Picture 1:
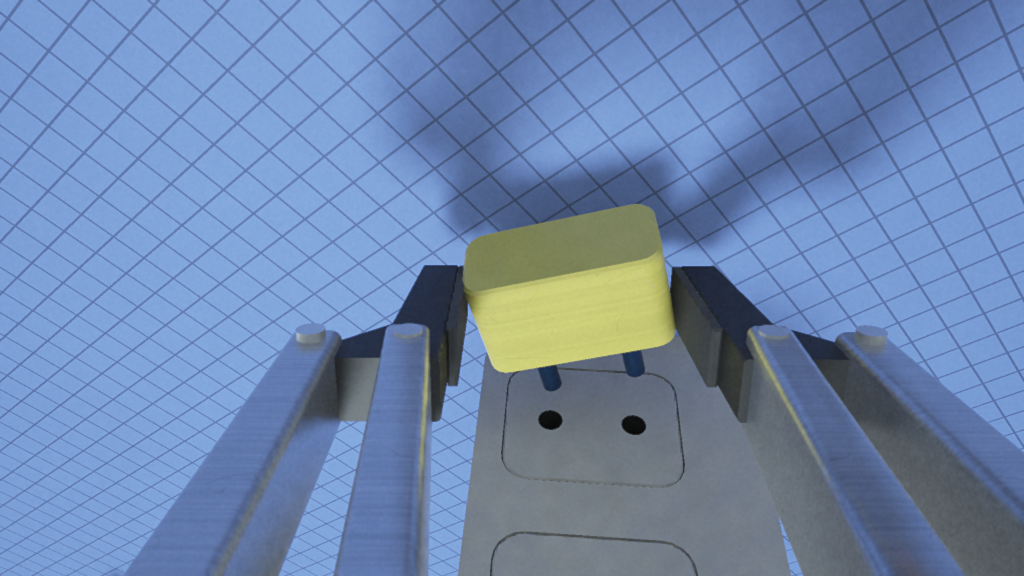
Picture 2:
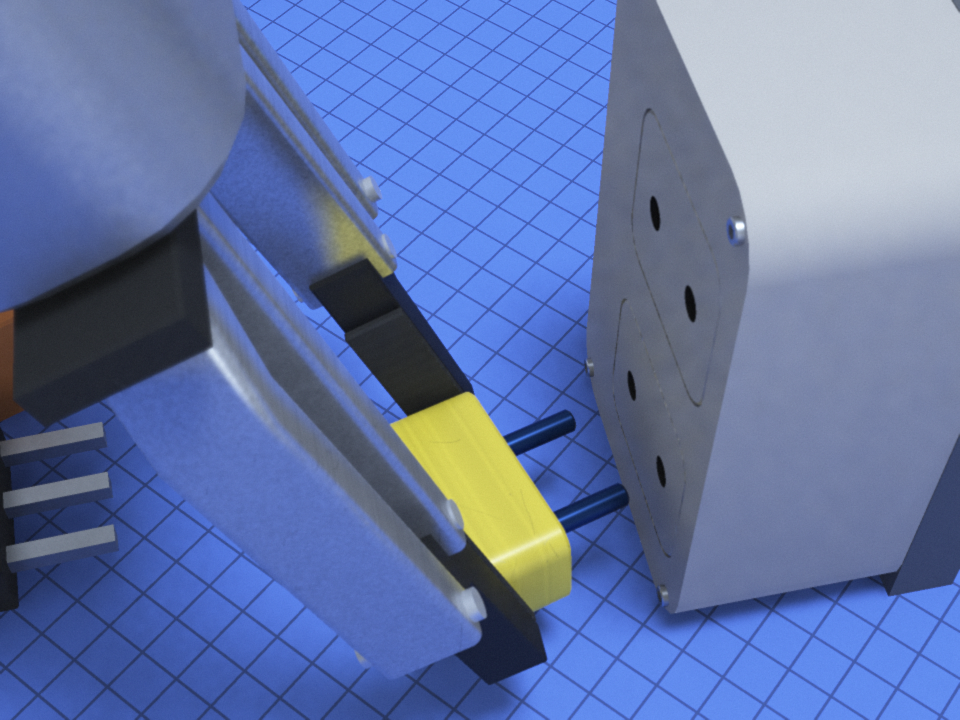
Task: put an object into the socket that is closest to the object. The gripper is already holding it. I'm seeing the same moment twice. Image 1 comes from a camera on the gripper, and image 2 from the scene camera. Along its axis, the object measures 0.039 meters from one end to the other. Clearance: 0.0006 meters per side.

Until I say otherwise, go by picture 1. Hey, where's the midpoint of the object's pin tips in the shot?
(594, 378)
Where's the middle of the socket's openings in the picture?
(591, 422)
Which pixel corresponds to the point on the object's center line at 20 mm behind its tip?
(576, 315)
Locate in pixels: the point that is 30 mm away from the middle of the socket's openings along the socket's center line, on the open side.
(603, 331)
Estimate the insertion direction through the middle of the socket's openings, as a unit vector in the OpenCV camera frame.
[0.00, 0.74, 0.68]
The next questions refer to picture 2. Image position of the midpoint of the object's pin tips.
(597, 455)
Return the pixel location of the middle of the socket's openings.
(646, 427)
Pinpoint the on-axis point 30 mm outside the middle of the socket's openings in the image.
(479, 456)
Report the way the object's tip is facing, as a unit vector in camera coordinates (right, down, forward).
[0.89, -0.37, 0.27]
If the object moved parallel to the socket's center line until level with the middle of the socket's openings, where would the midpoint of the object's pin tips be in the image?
(643, 447)
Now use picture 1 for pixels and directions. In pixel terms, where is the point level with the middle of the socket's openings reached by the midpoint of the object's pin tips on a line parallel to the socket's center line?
(591, 402)
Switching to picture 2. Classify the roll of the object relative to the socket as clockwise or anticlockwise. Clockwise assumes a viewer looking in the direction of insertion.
Anticlockwise
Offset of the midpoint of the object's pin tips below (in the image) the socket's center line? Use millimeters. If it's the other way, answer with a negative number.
3
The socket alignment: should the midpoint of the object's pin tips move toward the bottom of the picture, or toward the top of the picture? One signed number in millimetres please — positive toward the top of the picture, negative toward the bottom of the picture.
3
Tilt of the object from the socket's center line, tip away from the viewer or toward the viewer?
Away
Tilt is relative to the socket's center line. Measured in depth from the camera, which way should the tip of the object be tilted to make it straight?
Toward the camera
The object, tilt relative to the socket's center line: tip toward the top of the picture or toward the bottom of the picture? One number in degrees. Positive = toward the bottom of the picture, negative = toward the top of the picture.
-13
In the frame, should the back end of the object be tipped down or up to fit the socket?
up
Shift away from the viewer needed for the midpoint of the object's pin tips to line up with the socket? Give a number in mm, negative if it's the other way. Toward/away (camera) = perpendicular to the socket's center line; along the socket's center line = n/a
-5
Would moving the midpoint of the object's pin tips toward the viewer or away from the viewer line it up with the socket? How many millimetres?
5 mm toward
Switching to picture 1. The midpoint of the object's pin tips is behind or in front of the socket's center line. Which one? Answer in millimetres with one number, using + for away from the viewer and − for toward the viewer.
6
